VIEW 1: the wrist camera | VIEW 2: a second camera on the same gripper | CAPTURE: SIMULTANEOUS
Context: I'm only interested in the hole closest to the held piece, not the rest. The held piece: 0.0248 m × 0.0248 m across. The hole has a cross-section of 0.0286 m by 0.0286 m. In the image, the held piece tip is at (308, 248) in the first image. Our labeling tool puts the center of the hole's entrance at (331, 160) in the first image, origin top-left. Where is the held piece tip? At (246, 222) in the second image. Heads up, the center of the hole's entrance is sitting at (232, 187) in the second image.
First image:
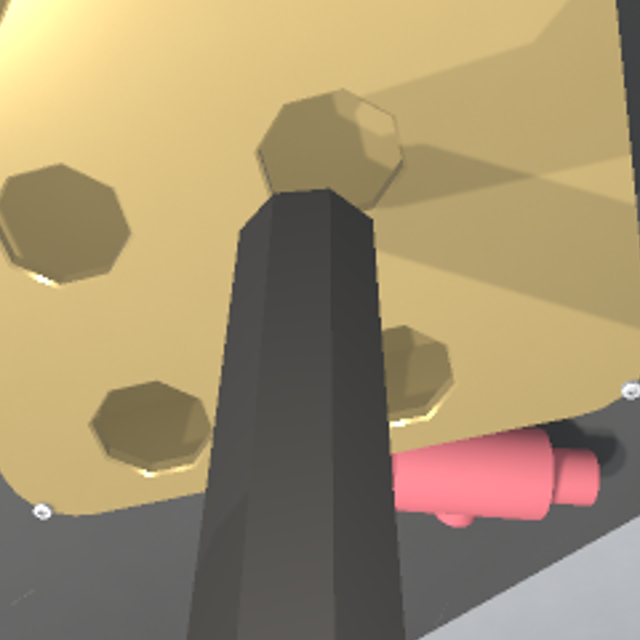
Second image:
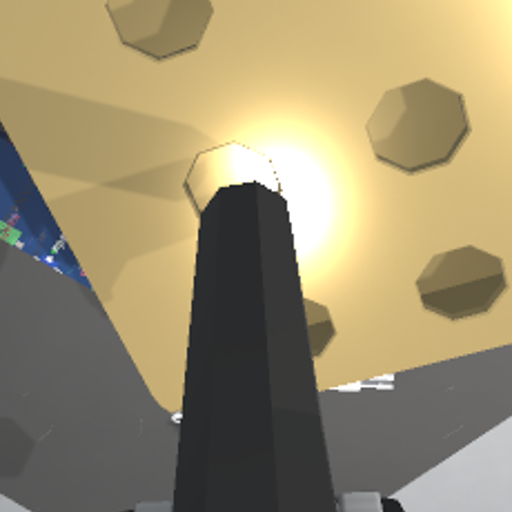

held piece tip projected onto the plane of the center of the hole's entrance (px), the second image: (249, 177)
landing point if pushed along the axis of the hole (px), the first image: (304, 174)
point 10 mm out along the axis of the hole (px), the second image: (230, 202)
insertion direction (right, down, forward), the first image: [0.01, -0.55, 0.84]
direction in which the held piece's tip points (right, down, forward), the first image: [0.05, -0.56, 0.83]
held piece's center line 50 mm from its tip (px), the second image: (250, 329)
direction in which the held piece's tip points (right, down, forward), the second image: [0.00, -0.44, 0.90]
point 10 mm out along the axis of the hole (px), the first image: (333, 183)

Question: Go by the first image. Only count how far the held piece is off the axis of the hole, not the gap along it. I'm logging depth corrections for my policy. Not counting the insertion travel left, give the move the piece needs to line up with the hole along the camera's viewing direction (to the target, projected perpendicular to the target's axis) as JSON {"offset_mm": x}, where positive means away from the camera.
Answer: {"offset_mm": -2.7}

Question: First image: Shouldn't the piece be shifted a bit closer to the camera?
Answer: Yes
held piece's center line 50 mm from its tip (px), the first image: (304, 431)
